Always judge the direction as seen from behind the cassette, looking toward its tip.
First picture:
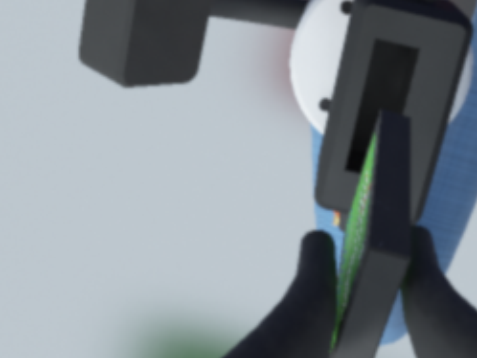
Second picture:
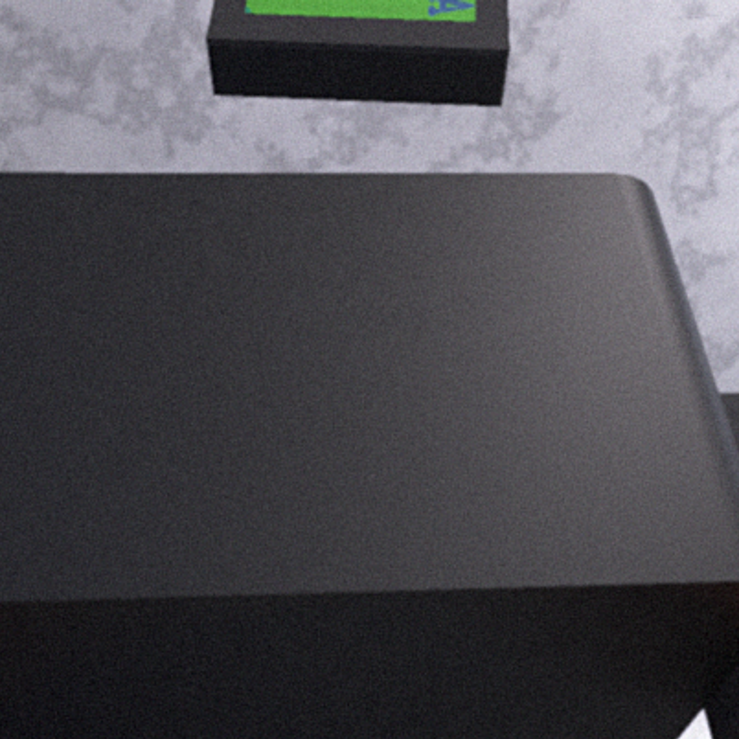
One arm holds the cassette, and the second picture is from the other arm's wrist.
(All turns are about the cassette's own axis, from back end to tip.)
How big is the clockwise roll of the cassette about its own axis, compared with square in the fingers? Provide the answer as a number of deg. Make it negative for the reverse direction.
18

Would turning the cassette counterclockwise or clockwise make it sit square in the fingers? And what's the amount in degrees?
counterclockwise, 18 deg

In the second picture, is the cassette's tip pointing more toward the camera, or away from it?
toward
